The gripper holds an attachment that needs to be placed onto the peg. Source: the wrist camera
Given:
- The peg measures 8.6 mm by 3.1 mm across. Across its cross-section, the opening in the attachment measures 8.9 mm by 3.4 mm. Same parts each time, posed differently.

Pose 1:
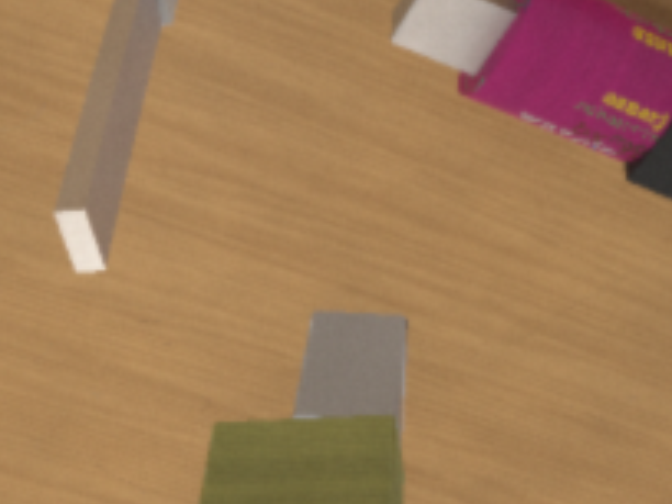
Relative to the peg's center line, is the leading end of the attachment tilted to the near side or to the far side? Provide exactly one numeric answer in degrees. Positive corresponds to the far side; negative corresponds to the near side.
15.6

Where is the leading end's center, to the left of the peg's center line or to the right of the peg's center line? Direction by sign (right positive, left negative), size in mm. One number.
30

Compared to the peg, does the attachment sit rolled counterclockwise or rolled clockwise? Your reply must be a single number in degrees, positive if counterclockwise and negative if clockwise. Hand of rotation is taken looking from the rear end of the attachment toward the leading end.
-6.9

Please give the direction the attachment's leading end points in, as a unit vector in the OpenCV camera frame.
[0.03, -0.62, 0.78]

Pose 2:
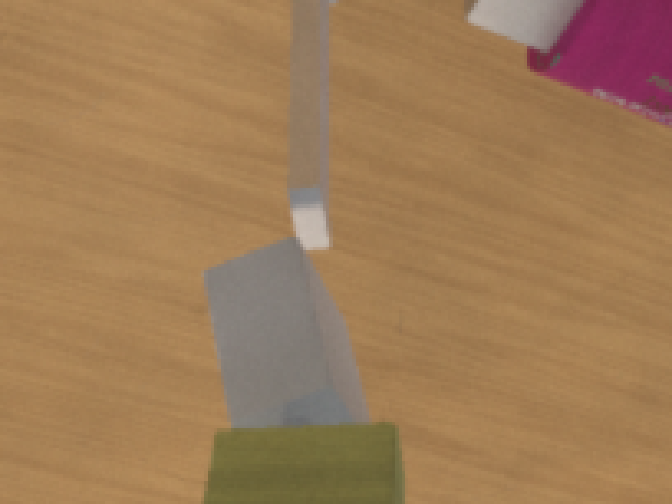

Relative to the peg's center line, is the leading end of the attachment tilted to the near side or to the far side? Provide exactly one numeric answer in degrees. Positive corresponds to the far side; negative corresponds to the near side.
-1.3

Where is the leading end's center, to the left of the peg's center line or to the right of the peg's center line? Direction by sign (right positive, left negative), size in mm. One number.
-3

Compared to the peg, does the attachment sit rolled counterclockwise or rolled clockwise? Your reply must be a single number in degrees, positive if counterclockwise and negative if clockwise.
11.7

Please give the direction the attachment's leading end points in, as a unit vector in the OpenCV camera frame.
[-0.23, -0.82, 0.52]
